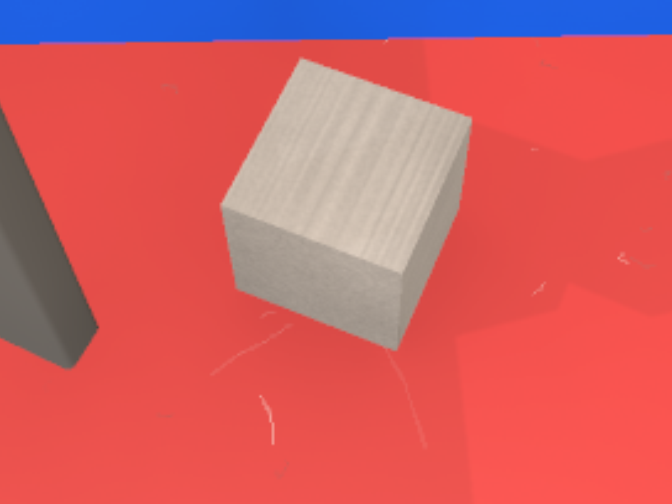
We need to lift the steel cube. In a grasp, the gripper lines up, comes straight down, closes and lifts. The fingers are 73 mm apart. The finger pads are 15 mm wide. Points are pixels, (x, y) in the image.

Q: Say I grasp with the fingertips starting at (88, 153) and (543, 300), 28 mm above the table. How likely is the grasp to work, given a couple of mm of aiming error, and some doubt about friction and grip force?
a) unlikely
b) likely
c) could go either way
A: c
